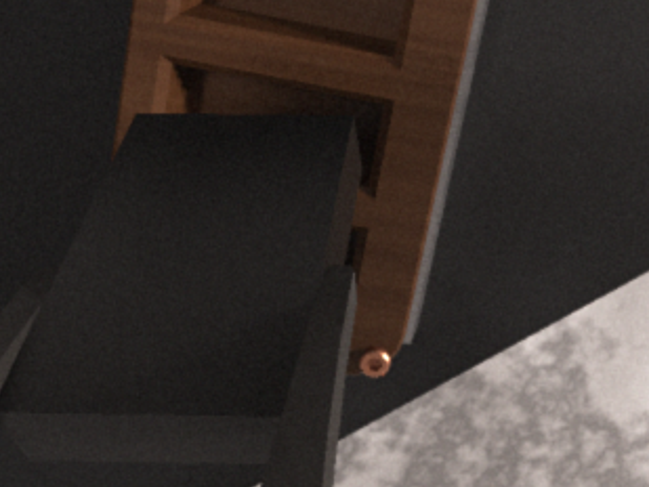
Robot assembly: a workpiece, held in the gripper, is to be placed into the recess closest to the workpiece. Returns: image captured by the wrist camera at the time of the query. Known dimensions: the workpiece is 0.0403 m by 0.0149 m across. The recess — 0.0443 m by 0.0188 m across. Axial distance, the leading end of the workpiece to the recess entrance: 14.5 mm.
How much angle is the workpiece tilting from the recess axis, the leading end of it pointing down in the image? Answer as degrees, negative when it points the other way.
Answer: -28

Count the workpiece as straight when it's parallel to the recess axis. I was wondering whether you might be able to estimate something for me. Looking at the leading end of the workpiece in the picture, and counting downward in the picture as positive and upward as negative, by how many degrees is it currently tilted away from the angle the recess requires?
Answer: -28°

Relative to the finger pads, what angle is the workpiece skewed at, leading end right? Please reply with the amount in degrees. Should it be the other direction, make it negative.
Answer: 1

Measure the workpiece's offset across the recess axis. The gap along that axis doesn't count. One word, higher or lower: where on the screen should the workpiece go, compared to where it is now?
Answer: lower

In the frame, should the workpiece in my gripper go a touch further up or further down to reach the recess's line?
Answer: down

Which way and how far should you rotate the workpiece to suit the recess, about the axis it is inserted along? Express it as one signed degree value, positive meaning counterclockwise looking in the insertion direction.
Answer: -13°
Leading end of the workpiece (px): (252, 141)
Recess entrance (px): (270, 129)
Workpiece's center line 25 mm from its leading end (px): (216, 251)
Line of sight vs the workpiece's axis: 49°
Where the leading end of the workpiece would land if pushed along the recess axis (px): (269, 118)
